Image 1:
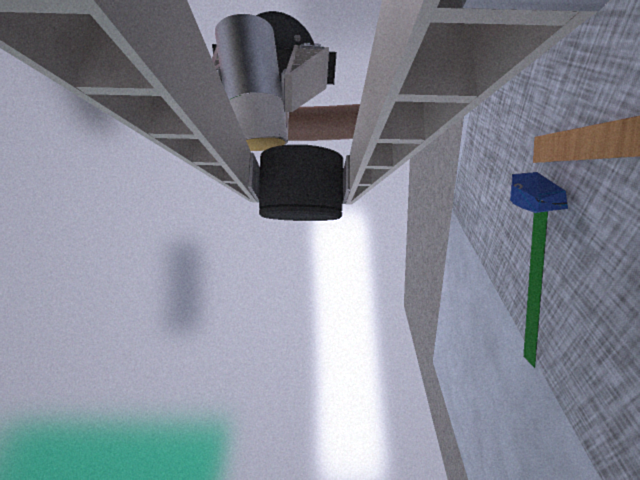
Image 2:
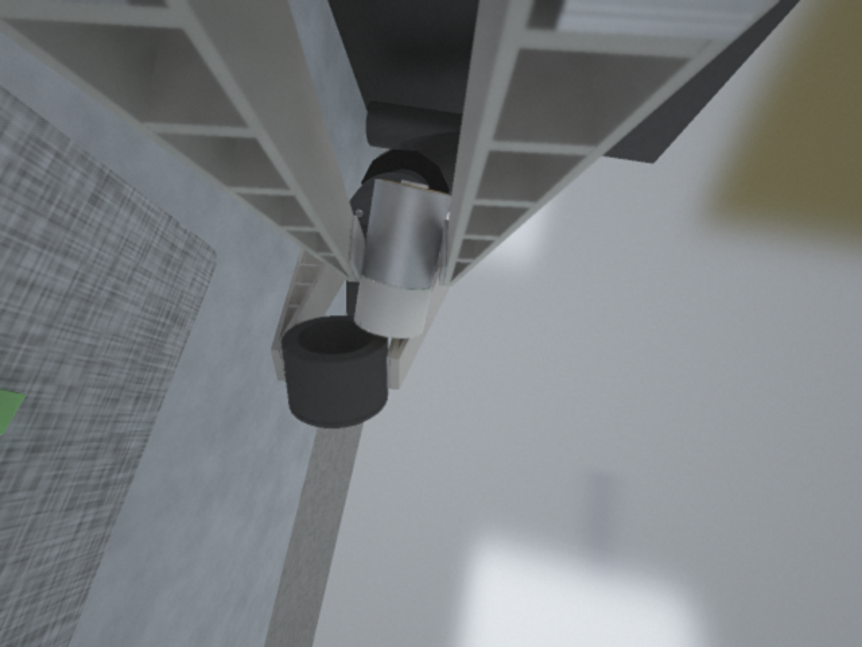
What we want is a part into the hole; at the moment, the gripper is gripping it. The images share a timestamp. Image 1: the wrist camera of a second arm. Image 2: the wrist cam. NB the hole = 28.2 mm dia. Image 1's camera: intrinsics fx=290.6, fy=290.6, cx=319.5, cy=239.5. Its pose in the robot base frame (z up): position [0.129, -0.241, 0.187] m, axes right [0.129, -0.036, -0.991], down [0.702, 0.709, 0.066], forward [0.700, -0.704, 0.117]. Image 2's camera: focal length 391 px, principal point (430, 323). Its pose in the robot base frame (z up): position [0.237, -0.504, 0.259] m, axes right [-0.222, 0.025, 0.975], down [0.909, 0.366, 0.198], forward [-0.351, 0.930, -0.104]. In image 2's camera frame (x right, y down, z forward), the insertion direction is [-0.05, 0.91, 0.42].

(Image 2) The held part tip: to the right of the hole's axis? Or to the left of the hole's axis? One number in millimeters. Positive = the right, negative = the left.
19.6
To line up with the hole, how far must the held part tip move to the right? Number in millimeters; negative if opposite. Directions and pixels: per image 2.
-19.6
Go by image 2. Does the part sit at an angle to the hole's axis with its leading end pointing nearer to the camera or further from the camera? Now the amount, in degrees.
nearer, 4 degrees
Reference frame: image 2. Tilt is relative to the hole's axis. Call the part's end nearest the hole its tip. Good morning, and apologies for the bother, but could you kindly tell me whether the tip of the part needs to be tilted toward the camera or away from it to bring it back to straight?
Away
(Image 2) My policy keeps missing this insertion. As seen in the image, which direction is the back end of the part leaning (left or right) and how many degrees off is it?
Right, 10 degrees
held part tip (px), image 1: (260, 145)
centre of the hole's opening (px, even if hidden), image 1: (302, 158)
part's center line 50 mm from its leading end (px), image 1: (244, 32)
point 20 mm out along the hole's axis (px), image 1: (303, 116)
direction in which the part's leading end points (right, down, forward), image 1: [0.13, 0.99, 0.09]
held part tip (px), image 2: (388, 324)
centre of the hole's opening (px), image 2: (336, 335)
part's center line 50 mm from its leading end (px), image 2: (414, 186)
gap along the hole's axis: 5.1 mm
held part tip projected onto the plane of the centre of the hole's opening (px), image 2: (388, 336)
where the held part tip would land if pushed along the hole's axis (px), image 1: (260, 155)
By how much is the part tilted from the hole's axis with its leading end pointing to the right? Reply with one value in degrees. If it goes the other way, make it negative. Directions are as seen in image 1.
9
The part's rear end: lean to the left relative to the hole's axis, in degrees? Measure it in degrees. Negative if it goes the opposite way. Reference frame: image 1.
9
